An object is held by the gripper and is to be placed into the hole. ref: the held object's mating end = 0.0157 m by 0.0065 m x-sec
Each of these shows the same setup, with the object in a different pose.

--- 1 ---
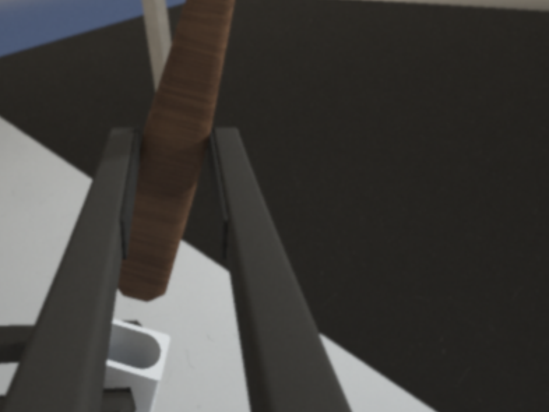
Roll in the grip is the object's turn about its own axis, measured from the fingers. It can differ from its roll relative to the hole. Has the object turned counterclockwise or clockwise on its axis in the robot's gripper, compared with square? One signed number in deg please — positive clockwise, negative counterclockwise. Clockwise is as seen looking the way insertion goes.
7.0

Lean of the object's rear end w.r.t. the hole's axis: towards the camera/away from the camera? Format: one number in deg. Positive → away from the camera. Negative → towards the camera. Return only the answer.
1.3
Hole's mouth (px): (125, 345)
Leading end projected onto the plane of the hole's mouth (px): (130, 323)
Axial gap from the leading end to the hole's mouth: 12 mm

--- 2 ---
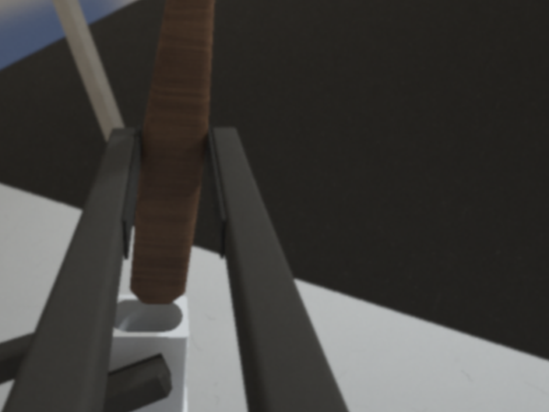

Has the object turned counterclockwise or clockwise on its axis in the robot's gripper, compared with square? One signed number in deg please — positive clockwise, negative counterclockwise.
-3.6

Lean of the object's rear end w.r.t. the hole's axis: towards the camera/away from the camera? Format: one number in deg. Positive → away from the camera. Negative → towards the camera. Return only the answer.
-0.3
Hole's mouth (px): (146, 315)
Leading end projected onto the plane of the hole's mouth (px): (156, 307)
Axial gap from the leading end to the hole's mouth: 3 mm
